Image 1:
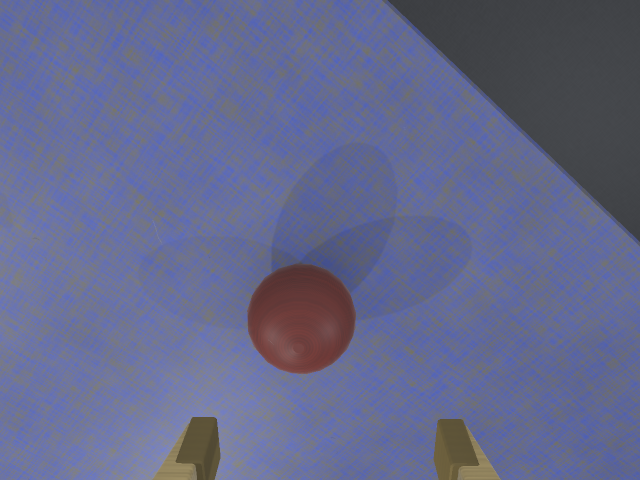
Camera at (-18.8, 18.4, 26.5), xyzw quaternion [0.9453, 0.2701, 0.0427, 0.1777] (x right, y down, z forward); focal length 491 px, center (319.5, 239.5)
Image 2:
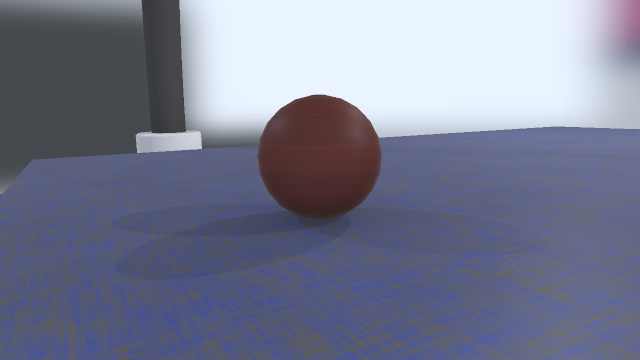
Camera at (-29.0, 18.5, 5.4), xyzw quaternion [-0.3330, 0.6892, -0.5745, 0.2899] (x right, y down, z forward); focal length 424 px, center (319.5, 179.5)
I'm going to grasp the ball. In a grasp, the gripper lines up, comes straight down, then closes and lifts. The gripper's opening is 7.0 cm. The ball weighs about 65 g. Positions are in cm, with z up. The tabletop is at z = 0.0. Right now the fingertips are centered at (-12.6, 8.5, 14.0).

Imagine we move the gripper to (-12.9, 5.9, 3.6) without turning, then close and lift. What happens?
It's held firmly, and lifts cleanly.
